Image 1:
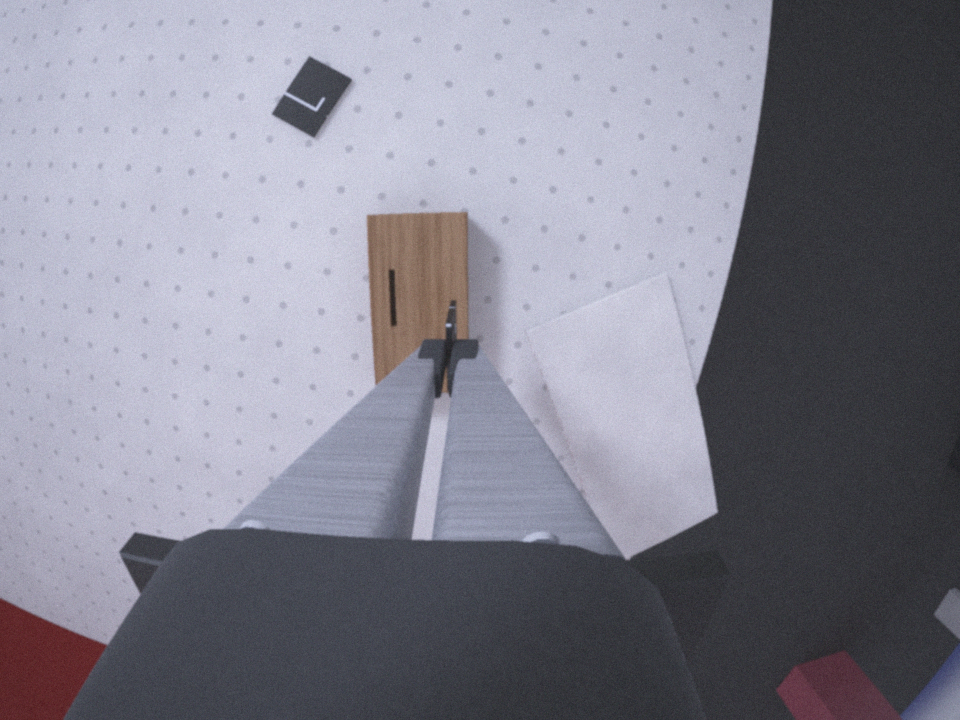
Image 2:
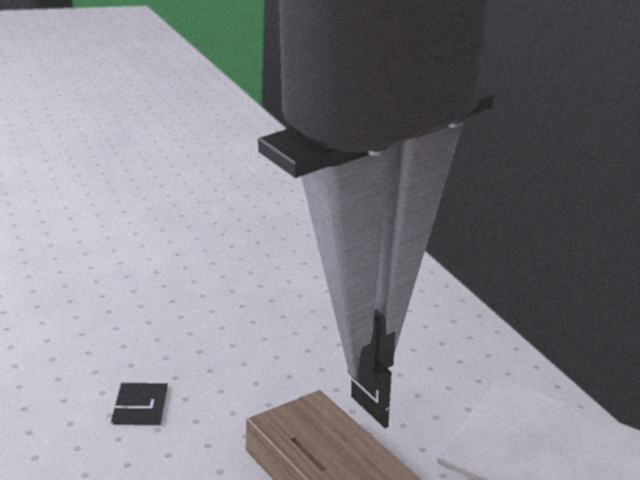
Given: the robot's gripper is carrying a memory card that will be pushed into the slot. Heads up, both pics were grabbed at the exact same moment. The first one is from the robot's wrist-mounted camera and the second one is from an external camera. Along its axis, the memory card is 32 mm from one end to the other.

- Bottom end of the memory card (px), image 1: [454, 329]
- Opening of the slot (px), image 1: [392, 298]
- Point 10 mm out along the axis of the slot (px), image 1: [391, 302]
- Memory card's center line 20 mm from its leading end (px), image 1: [451, 346]
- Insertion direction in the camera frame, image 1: [-0.12, -0.29, 0.95]
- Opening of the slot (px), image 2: [308, 453]
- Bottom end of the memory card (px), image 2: [369, 411]
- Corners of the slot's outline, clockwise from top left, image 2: [289, 439], [294, 437], [327, 469], [322, 471]
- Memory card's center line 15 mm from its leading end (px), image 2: [370, 386]
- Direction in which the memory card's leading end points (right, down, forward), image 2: [0.00, 0.83, 0.56]
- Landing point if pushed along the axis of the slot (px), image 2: [365, 446]
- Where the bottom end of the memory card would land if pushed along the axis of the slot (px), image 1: [451, 318]

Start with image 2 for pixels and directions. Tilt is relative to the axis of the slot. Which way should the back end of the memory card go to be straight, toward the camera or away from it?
Away from the camera, by 7°.

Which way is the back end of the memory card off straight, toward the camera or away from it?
Toward the camera, by 7°.

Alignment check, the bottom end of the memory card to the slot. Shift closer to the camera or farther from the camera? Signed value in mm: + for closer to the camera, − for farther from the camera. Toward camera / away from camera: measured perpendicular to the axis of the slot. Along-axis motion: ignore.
8.3

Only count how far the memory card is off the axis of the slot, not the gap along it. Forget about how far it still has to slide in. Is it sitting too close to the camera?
No

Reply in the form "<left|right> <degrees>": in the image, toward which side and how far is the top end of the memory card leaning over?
left 3

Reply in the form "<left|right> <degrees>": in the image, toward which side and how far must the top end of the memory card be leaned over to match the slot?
right 3

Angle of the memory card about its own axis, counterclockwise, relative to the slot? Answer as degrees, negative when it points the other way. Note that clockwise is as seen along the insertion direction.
0

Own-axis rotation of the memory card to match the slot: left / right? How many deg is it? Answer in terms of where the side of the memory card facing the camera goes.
0 degrees

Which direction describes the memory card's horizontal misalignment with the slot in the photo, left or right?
Right

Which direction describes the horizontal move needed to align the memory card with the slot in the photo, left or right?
Left

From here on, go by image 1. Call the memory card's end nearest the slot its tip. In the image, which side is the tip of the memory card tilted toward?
Right

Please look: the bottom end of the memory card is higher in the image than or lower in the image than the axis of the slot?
Lower

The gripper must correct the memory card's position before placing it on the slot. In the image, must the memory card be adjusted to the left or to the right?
To the left

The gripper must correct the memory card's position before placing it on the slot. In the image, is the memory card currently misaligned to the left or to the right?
To the right
